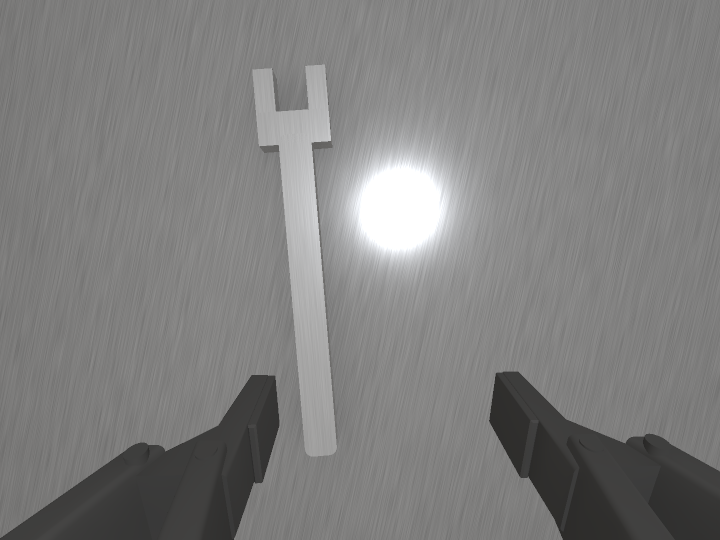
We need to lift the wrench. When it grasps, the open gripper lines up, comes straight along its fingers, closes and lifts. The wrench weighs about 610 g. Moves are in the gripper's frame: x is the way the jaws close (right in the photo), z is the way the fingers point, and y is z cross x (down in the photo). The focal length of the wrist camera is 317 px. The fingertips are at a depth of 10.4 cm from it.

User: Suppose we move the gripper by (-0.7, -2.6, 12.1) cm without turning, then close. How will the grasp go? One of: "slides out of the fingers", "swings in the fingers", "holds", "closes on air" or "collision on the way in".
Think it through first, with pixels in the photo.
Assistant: Open fingertips: (305, 245) and (410, 244)
Their height above the table: 0.9 cm
Way in: a finger hits the wrench at (293, 261).
Answer: collision on the way in

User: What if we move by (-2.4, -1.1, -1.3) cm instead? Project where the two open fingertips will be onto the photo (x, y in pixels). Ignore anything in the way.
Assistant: (176, 400) and (430, 396)

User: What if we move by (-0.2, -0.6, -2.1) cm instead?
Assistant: (251, 436) and (522, 432)

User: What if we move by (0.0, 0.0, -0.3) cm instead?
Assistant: (275, 407) and (496, 403)

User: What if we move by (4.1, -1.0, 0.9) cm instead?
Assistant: (400, 355) and (600, 353)

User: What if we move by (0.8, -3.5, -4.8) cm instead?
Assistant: (238, 420) and (700, 413)

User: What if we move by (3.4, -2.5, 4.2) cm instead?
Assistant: (374, 285) and (535, 284)

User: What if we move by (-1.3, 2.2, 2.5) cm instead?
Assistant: (263, 404) and (429, 401)

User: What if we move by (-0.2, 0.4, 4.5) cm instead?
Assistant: (296, 342) and (446, 340)
